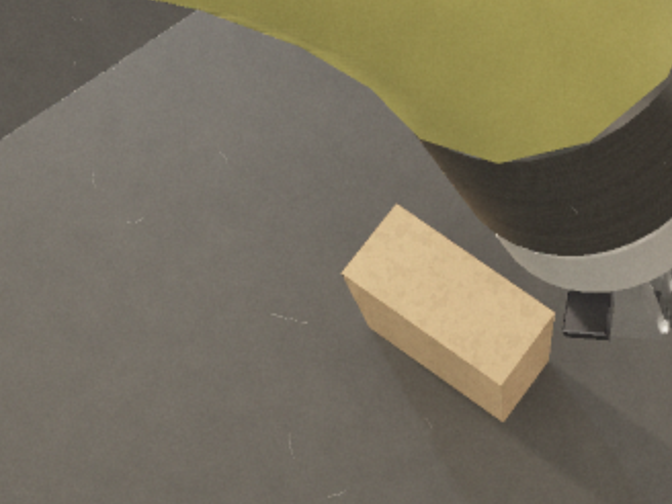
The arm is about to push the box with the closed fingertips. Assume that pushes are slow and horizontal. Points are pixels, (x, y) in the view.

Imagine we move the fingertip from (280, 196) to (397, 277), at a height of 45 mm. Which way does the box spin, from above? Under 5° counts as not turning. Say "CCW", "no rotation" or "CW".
no rotation

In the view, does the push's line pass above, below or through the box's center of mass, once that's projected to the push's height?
Through it

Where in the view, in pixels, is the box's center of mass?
(453, 320)

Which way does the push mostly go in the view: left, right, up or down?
right
